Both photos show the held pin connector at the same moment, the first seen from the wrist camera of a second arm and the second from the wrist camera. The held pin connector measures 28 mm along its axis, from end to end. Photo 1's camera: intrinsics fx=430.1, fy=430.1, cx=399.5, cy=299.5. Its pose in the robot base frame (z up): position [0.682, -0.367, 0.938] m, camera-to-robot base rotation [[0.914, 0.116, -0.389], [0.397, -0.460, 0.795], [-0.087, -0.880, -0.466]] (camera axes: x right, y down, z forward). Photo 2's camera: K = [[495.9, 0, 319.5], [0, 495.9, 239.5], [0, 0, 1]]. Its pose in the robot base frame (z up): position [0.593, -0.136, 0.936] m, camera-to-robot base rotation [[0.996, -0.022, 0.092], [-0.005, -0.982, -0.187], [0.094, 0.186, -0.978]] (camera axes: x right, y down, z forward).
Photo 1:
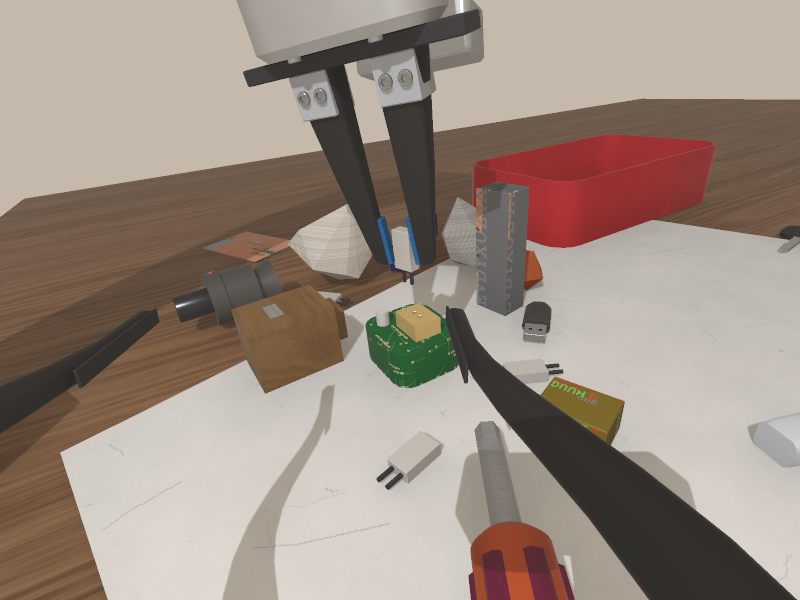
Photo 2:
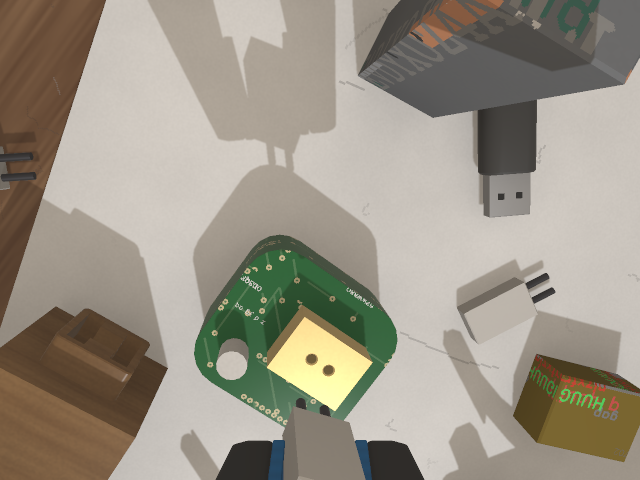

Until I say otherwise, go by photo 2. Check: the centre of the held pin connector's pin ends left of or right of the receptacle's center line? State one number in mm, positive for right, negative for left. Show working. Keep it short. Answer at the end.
Tip at (312, 405), receptacle at (320, 365)
Gap along the axis ≈ 18.3 mm
Pushed straight in, it lands at (306, 366)
Its miss has a component of 13.9 px left
Scale that way ≈ 4.2 px/mm
Offset = 13.9 / 4.2 = 3.3 mm
=> -3.3
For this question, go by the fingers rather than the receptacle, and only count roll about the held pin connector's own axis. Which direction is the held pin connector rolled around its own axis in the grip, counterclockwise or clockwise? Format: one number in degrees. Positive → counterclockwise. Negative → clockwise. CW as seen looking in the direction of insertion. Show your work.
Across its tip, its midline runs from (296, 401) to (328, 410)
Square in the fingers, that would run from (295, 406) to (329, 405)
So it's rolled about 20° clockwise
=> -20
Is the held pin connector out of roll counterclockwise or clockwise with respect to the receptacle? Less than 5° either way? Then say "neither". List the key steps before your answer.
Across its tip, its midline runs from (296, 401) to (328, 410)
Matched to the receptacle, that would run from (298, 397) to (326, 414)
So it's rolled about 16° counterclockwise
=> counterclockwise
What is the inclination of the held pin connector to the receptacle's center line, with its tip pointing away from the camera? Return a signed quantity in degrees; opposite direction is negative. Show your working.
Tip at (312, 405)
20 mm back along its center line: (322, 468)
If it were straight, that would be at (322, 468)
The difference has a component of 0.0 px towards the camera
At about 5.46 px/mm, that's 0.0 / 5.46 = 0.0 mm
Its back end leans asin(0.0 / 20) = 0° that way
=> 0
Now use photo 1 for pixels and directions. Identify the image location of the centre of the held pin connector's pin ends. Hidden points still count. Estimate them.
(408, 282)
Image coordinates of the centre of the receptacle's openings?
(417, 314)
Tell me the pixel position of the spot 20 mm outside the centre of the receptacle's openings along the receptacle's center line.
(414, 280)
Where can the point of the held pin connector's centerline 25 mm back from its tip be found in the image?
(404, 235)
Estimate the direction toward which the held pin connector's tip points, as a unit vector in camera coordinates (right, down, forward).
[0.09, 0.88, 0.47]
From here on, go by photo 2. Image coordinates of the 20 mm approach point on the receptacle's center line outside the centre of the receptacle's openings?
(329, 408)
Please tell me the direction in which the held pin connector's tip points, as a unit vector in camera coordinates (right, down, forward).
[-0.09, -0.19, 0.98]
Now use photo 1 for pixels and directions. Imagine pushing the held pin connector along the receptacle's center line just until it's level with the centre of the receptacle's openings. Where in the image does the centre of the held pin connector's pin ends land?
(411, 313)
